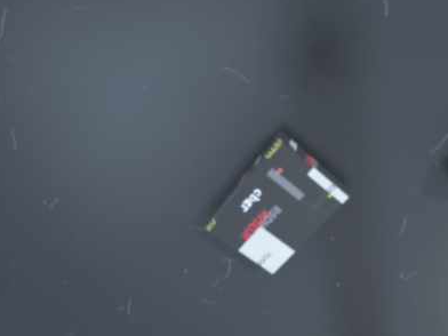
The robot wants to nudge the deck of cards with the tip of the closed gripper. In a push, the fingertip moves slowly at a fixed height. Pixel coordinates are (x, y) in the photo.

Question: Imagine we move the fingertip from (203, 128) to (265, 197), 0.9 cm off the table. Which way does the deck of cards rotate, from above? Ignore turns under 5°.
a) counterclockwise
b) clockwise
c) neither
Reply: c
